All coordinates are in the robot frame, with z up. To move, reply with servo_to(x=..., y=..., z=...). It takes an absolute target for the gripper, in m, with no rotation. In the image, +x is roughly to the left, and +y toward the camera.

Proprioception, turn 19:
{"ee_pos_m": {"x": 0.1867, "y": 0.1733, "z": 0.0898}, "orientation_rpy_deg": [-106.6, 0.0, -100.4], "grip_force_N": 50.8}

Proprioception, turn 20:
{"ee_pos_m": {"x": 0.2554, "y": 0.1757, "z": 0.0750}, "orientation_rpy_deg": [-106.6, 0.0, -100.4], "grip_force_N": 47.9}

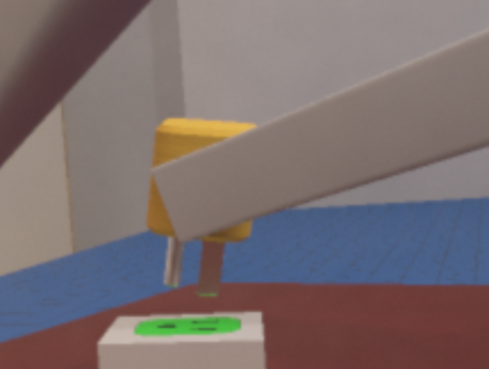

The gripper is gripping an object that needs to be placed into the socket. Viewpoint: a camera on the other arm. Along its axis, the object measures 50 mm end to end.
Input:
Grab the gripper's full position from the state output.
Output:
{"x": 0.2554, "y": 0.1757, "z": 0.0750}

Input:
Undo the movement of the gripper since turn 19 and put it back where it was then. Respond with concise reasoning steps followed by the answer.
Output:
Now at {"x": 0.2554, "y": 0.1757, "z": 0.0750}
Move by {"x": -0.0687, "y": -0.0024, "z": 0.0148}
x: 0.2554 - 0.0687 = 0.1867
y: 0.1757 - 0.0024 = 0.1733
z: 0.0750 + 0.0148 = 0.0898
Answer: servo_to(x=0.1867, y=0.1733, z=0.0898)

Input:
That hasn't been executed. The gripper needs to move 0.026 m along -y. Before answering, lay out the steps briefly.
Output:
Now at {"x": 0.2554, "y": 0.1757, "z": 0.0750}
Move by {"x": 0.0000, "y": -0.0260, "z": 0.0000}
x: 0.2554 + 0.0000 = 0.2554
y: 0.1757 - 0.0260 = 0.1497
z: 0.0750 + 0.0000 = 0.0750
Answer: servo_to(x=0.2554, y=0.1497, z=0.0750)
